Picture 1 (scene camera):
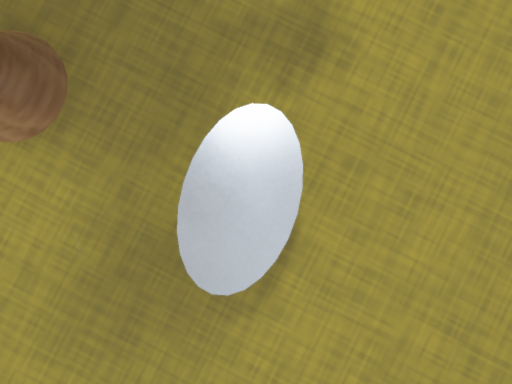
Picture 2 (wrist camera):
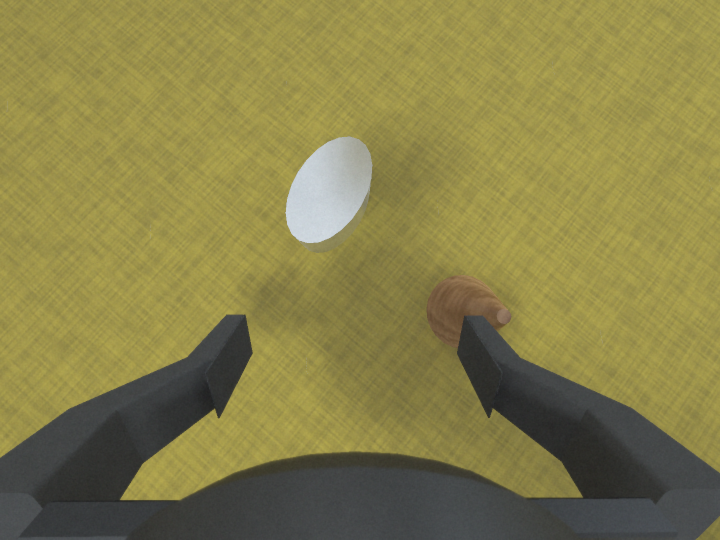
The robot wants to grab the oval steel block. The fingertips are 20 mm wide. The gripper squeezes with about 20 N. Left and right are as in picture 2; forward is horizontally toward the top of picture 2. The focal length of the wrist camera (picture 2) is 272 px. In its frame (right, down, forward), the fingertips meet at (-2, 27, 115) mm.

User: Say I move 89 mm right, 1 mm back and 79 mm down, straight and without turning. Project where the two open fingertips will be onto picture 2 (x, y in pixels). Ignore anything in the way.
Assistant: (418, 321) and (541, 321)

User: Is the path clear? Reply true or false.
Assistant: false
